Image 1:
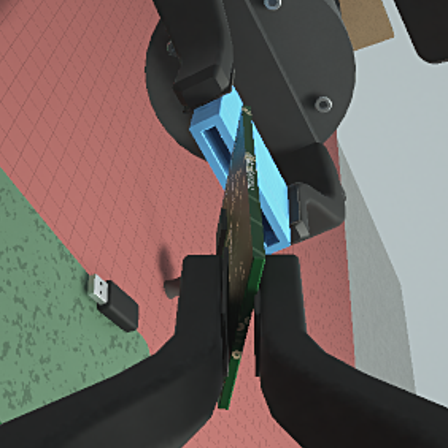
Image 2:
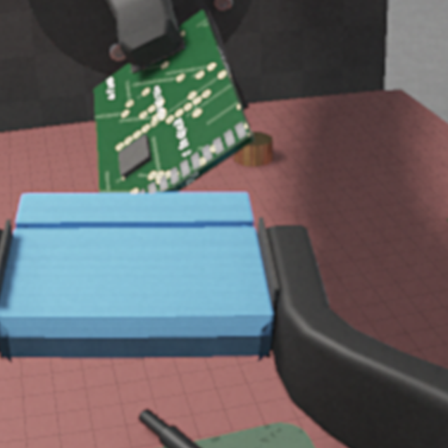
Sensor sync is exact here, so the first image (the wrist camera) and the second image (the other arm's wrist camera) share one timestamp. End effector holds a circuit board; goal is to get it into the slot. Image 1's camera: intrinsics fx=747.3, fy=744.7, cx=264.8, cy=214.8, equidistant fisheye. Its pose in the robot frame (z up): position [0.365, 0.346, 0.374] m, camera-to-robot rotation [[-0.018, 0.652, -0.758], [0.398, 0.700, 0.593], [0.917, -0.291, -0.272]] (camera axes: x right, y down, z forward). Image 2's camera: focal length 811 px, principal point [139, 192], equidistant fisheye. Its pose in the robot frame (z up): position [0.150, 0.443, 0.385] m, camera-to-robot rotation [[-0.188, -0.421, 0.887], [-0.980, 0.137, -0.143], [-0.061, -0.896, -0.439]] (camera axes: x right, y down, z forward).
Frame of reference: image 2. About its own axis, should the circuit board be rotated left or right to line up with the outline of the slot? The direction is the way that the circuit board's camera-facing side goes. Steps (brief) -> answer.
Across its tip, its midline runs from [104, 237] to [252, 137]
Matched to the slot, that would run from [83, 193] to [267, 185]
So it's rolled about 37° left
Answer: Right

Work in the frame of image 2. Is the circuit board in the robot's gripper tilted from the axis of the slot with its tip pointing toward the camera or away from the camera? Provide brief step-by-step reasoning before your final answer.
Tip at [176, 189]
30 mm back along its center line: [158, 95]
If it were straight, that would be at [169, 100]
The difference has a component of 5.2 px toward the camera
At about 5.1 px/mm, that's 5.2 / 5.1 = 1.0 mm
Its tail end leans asin(1.0 / 30) = 2° that way, so its tip points away from the camera
Answer: Away

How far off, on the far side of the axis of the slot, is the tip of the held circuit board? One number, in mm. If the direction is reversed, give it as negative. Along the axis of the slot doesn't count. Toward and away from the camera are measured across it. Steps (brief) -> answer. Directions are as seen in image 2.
Image 2: tip at [176, 189], slot at [135, 213]
Image 1: tip at [232, 170], slot at [241, 188]
Let g be the gap along the axis, d the offset away from image 2's camera, and s the offset to the right in image 2
s ≈ 6.0 mm
In image 2 it looks 3.5 mm out along the axis: 0.55 g - 0.83 d + 0.04 s = 3.5
In image 1 it looks -3.3 mm out along the axis: 0.44 g + 0.43 d - 0.79 s = -3.3
Solving: g = 4.3 mm, d = -1.1 mm
Answer: -1.1

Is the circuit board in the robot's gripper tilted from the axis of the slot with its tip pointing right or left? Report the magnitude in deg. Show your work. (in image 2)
Tip at [176, 189]
30 mm back along its center line: [158, 95]
If it were straight, that would be at [169, 100]
The difference has a component of 11.0 px left
At about 5.63 px/mm, that's 11.0 / 5.63 = 2.0 mm
Its tail end leans asin(2.0 / 30) = 4° that way, so its tip points right
Answer: 4 degrees right

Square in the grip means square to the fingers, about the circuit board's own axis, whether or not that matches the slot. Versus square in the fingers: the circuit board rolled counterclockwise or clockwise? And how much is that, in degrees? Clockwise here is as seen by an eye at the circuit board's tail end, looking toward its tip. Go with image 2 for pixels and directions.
11 degrees clockwise

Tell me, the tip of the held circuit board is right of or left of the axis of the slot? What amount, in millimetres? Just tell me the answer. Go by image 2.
6.0 mm right

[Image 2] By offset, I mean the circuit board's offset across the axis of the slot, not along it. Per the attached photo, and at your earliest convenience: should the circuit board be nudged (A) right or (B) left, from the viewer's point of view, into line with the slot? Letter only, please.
B
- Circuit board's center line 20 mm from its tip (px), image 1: [234, 226]
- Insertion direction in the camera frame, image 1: [0.00, -0.47, 0.88]
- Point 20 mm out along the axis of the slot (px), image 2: [135, 145]
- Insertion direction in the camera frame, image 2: [0.00, 0.53, -0.85]
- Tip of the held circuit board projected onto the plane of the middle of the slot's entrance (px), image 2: [177, 205]
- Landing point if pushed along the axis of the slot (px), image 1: [233, 161]
